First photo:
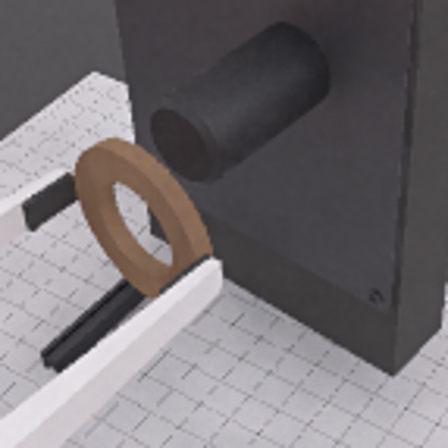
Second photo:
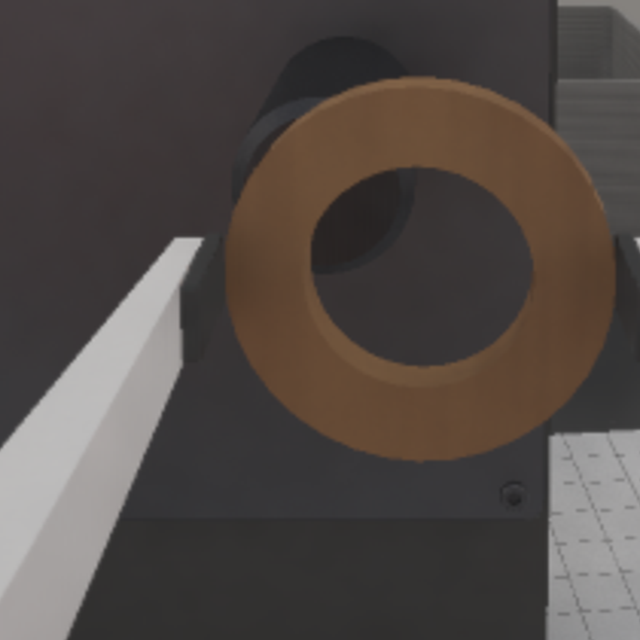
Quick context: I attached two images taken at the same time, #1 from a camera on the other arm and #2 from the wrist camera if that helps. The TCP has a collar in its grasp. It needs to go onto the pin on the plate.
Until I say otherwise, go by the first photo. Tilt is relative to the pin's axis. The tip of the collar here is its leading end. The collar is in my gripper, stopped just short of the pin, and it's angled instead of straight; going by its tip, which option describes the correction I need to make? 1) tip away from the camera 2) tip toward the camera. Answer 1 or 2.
1
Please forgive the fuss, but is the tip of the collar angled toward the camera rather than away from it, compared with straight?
Yes
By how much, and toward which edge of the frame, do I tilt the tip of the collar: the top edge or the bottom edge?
3° toward the top edge
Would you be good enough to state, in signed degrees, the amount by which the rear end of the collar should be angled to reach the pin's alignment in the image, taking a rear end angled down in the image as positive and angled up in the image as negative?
+3°
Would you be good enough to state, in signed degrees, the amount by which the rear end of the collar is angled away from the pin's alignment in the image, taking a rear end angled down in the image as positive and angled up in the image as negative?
-3°
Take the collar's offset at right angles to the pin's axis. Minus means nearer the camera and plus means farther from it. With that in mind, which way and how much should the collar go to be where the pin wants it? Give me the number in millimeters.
+8.9 mm
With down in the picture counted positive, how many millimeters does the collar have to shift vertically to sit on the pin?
-10.4 mm
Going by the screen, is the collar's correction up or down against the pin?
The correction is up on the screen.
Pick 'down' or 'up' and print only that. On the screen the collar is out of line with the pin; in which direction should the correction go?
up
